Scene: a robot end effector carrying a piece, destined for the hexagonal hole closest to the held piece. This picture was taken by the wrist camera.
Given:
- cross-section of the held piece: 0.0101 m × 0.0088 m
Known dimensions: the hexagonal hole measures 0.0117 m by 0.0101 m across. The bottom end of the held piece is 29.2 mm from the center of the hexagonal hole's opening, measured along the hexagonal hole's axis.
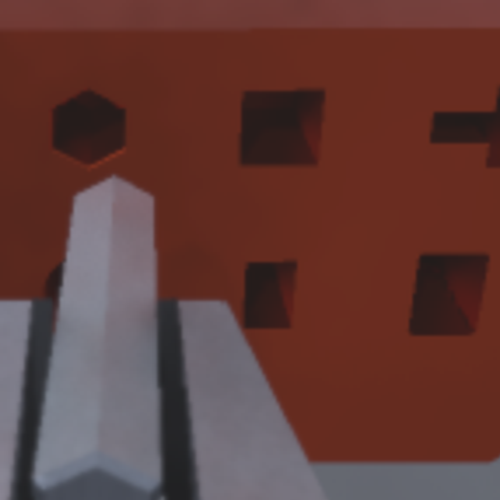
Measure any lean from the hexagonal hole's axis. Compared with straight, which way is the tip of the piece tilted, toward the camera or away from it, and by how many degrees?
Away from the camera, 2°
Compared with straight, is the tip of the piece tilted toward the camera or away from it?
The tip is tilted 2° away from the camera.
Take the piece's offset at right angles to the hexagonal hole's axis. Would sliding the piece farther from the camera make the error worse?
No
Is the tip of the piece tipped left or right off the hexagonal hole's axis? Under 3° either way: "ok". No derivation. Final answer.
ok
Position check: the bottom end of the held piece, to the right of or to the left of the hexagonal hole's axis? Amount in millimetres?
Right, 3.7 mm
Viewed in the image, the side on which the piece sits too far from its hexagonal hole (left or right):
Right
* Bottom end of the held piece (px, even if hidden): (114, 214)
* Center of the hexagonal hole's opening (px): (88, 129)
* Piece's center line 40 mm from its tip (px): (102, 422)
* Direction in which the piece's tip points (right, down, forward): [0.03, -0.42, 0.91]
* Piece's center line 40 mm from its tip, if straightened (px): (113, 434)
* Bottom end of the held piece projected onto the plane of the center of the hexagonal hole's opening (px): (114, 123)
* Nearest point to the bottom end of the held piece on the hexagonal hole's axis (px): (82, 222)
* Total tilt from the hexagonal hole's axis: 2°
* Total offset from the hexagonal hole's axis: 3.8 mm
